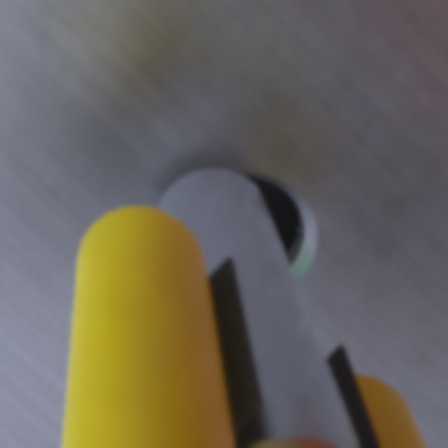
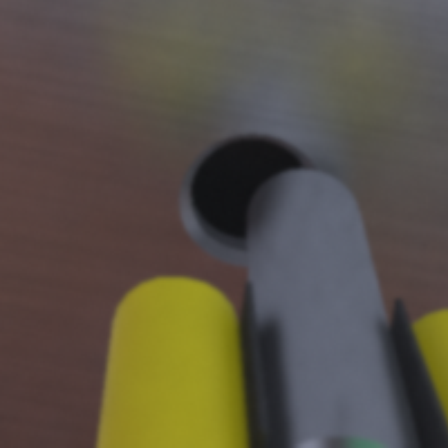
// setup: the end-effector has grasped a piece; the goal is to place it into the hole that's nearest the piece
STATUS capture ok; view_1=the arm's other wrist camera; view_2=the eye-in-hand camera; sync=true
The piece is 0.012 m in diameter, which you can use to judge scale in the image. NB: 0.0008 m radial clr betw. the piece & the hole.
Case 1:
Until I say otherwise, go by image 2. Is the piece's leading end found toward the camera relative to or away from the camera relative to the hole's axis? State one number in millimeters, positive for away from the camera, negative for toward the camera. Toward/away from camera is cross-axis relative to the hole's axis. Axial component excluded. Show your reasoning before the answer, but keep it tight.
Image 2: tip at (302, 216), hole at (251, 201)
Image 1: tip at (210, 215), hole at (244, 238)
Let g be the gap along the axis, d the offset away from image 2's camera, and s the offset to the right in image 2
s ≈ 5.1 mm
In image 2 it looks 2.1 mm out along the axis: 0.52 g + 0.85 d - 0.04 s = 2.1
In image 1 it looks -3.0 mm out along the axis: 0.56 g - 0.66 d - 0.5 s = -3.0
Solving: g = 1.4 mm, d = 1.9 mm
Answer: 1.9
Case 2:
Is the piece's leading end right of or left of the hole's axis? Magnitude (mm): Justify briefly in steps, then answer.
Tip at (302, 216), hole at (251, 201)
Gap along the axis ≈ 1.5 mm
Pushed straight in, it lands at (301, 208)
Its miss has a component of 47.0 px right
Scale that way ≈ 9.16 px/mm
Offset = 47.0 / 9.16 = 5.1 mm
Answer: Right, 5.1 mm
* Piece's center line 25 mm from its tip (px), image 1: (260, 402)
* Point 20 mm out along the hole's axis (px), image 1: (278, 377)
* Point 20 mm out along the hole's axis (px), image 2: (269, 330)
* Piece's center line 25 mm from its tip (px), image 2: (328, 403)
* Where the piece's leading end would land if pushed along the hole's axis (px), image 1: (209, 207)
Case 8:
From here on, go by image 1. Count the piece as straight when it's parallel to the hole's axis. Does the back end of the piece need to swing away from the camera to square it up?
No
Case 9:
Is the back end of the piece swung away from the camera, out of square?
Yes
